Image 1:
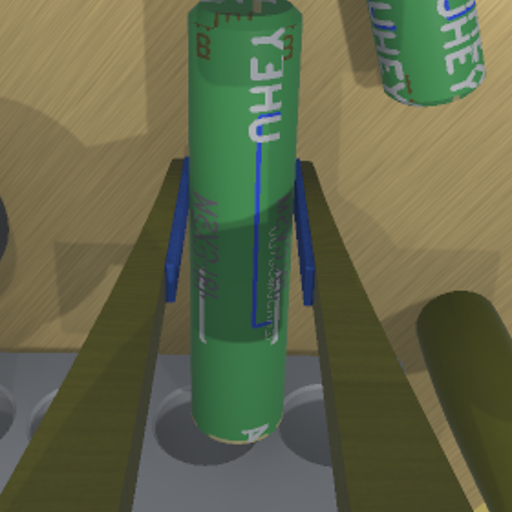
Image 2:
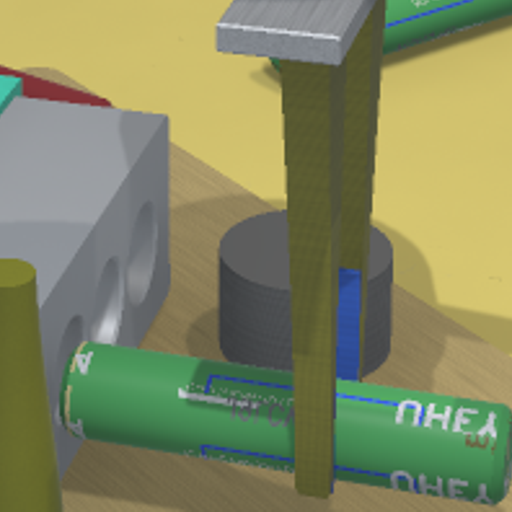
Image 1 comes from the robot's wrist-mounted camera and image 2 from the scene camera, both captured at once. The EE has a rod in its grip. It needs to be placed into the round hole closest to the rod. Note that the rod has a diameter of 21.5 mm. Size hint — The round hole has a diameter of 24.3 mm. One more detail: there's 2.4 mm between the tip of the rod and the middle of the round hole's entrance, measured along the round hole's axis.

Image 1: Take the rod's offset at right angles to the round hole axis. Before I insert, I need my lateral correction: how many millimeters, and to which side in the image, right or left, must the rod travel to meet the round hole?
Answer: 7 mm, left
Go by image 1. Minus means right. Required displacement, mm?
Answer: 7 mm
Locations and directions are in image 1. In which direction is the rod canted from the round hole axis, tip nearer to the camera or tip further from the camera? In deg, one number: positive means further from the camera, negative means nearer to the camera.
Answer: 0
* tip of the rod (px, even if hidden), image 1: (237, 414)
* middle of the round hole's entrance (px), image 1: (207, 421)
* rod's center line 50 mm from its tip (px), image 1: (240, 228)
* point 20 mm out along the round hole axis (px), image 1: (207, 352)
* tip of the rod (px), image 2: (71, 387)
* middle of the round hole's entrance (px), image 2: (70, 371)
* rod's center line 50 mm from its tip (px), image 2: (289, 421)
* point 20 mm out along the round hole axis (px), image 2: (155, 384)
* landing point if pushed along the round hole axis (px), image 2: (61, 385)
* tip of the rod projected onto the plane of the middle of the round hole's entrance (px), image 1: (236, 422)
